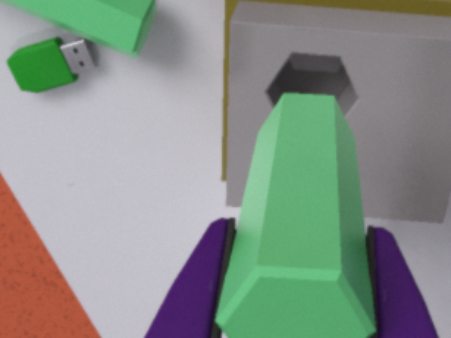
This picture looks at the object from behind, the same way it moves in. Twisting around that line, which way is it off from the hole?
Counterclockwise.
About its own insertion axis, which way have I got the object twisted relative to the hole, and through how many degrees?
Counterclockwise, through 2 degrees.
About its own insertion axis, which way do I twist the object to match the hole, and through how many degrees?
Clockwise, through 2 degrees.
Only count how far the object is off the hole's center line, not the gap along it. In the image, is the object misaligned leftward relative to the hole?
Yes
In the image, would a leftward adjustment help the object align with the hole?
No
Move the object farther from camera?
Yes
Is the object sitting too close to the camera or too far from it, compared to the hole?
Too close
